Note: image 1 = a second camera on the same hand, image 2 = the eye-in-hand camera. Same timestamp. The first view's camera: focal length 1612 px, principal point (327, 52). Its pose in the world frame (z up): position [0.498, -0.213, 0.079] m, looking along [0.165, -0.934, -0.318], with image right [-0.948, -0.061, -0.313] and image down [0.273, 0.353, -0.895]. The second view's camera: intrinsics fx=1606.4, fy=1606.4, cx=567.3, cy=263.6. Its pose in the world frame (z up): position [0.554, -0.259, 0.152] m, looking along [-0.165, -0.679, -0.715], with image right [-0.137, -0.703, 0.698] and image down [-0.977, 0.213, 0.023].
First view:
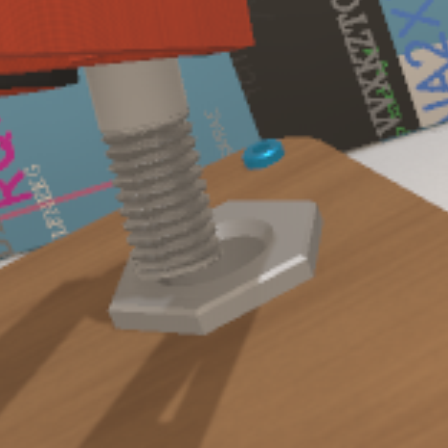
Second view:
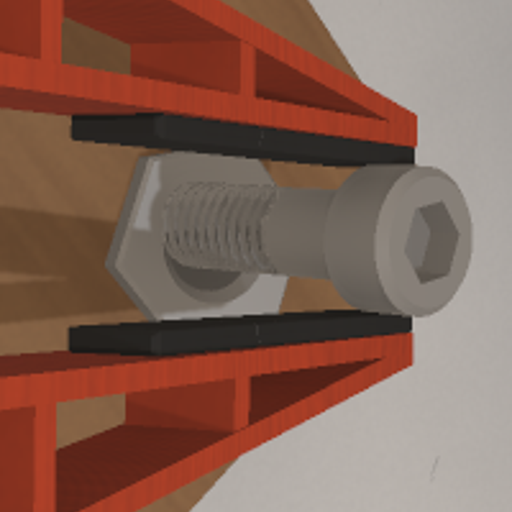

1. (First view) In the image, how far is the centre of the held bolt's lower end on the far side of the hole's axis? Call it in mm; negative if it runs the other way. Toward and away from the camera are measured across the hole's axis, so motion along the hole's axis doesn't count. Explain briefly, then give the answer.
The first view: tip at (179, 264), hole at (213, 251)
The second view: tip at (191, 224), hole at (216, 244)
Let g be the gap along the axis, d the offset away from the first view's camera, and s the offset to the right in the first view
s ≈ -3.1 mm
In the first view it looks 0.0 mm out along the axis: 0.92 g + 0.4 d = 0.0
In the second view it looks -1.8 mm across the axis (down is positive): -0.51 d + 0.86 s = -1.8
Solving: g = 0.7 mm, d = -1.7 mm
Final answer: -1.7
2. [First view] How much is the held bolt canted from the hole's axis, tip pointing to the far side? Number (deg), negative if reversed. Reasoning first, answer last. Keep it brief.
If it were straight, the held bolt would be seen about 66° from end-on
It's seen about 75° from end-on
Its tail end leans 75 - 66 = 9° to the far side, so its tip points to the near side
Final answer: -9
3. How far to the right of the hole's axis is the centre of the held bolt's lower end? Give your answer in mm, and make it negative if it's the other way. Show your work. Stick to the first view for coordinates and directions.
Tip at (179, 264), hole at (213, 251)
Gap along the axis ≈ 0.9 mm
Pushed straight in, it lands at (182, 273)
Its miss has a component of 36.5 px left
Scale that way ≈ 11.62 px/mm
Offset = 36.5 / 11.62 = 3.1 mm
Final answer: -3.1
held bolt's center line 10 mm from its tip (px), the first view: (152, 153)
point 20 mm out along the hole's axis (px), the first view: (132, 45)
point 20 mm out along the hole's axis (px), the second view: (344, 247)
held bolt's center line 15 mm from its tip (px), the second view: (312, 233)
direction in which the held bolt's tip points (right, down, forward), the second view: [-0.83, -0.07, 0.56]
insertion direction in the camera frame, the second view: [-0.70, -0.02, 0.72]
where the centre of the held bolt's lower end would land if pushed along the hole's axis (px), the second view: (186, 224)
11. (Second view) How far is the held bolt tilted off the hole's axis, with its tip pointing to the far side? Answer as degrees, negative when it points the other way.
-12
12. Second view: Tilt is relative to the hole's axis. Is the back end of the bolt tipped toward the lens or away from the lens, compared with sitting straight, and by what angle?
Away from the lens, 12°
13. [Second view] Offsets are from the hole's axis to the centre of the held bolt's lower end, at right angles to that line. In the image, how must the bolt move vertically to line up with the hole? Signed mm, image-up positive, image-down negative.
-1.8 mm
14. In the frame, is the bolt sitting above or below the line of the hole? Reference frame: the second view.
Above
